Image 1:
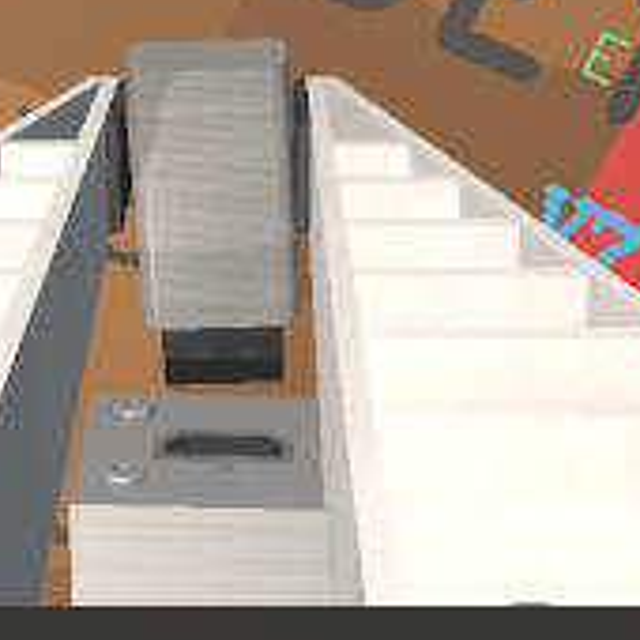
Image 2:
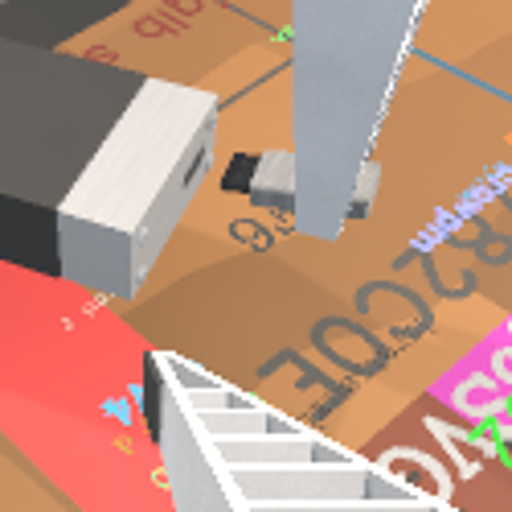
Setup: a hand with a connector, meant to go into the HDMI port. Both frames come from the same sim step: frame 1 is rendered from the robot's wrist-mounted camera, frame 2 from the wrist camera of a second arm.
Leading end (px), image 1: (225, 373)
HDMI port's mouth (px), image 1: (223, 445)
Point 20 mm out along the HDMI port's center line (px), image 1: (227, 294)
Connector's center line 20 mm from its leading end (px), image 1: (216, 227)
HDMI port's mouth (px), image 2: (194, 167)
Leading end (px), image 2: (227, 173)
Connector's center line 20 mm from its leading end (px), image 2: (295, 182)
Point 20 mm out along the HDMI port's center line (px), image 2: (259, 185)
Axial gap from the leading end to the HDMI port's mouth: 10.2 mm
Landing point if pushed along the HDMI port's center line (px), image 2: (194, 164)
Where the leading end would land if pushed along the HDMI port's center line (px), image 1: (223, 450)

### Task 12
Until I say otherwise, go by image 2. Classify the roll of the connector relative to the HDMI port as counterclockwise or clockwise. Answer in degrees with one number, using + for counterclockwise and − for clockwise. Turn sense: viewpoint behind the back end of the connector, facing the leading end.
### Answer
0

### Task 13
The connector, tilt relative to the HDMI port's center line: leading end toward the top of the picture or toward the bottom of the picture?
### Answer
Down

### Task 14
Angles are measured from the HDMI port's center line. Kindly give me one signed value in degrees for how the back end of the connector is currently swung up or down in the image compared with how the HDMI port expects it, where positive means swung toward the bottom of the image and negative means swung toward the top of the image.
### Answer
-8°

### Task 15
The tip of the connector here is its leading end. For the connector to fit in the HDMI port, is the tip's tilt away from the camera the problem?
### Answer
Yes

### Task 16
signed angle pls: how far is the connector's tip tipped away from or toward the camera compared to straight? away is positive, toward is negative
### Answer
+2°
